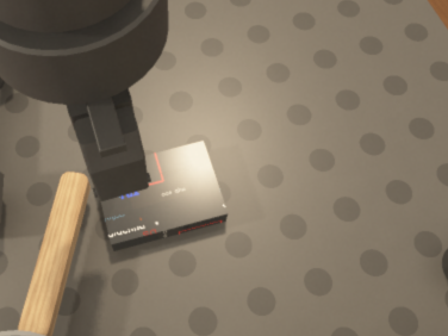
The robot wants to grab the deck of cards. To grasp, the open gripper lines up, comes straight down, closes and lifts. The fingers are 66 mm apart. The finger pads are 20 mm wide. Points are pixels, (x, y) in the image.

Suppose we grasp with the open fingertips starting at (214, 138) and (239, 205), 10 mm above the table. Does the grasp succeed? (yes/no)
no
